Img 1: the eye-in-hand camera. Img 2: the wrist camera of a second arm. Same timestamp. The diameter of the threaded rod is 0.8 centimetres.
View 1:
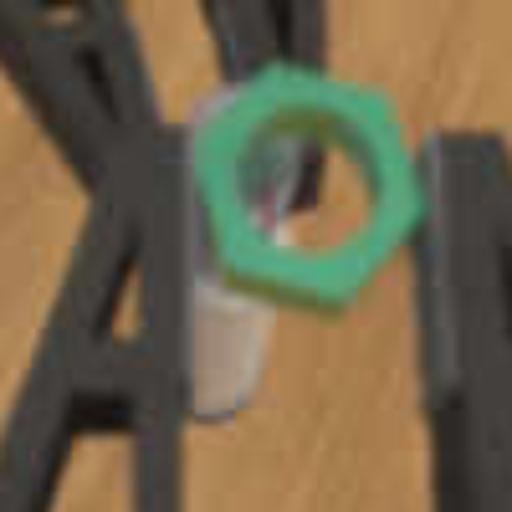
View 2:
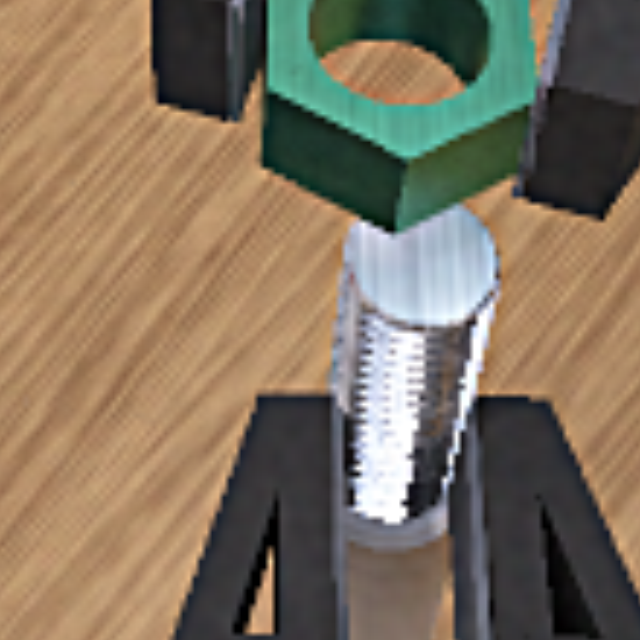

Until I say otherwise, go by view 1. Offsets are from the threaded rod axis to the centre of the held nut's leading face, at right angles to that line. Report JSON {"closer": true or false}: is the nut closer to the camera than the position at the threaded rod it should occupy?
{"closer": true}

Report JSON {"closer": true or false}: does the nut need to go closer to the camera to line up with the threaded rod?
{"closer": false}
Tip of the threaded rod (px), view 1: (242, 136)
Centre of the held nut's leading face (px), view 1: (301, 207)
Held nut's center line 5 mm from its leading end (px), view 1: (306, 185)
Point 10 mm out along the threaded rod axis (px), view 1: (251, 83)
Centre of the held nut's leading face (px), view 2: (385, 111)
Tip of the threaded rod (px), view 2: (423, 256)
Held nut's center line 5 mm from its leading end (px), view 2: (396, 51)
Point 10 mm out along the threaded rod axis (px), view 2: (443, 147)
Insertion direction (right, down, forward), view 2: [-0.01, 0.67, 0.74]
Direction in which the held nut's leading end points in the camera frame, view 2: [-0.04, 0.69, 0.73]
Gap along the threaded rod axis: 3.3 mm
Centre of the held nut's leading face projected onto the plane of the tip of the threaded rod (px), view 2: (380, 145)
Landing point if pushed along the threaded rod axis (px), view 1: (297, 222)
